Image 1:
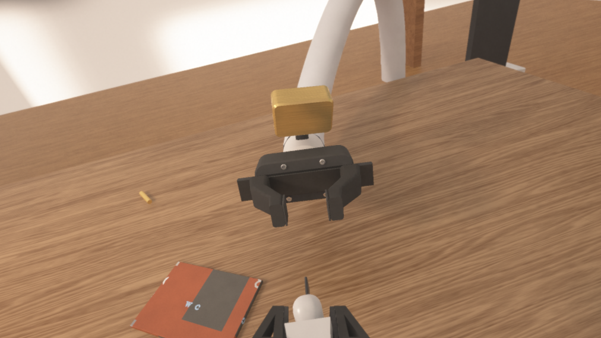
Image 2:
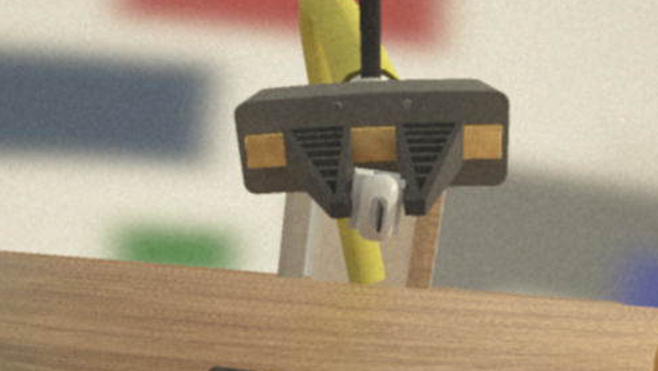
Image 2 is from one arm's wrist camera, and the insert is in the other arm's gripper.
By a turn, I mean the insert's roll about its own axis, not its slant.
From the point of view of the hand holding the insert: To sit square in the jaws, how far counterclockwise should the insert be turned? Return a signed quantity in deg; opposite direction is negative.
-10.0
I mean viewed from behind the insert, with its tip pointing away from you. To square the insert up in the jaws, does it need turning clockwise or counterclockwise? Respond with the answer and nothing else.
clockwise
